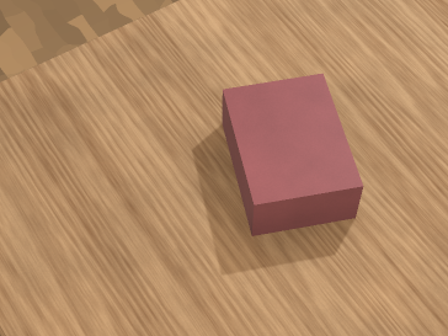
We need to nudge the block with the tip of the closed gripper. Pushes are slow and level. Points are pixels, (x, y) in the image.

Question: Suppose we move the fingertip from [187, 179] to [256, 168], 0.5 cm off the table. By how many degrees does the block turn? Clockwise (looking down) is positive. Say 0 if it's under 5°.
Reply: 0
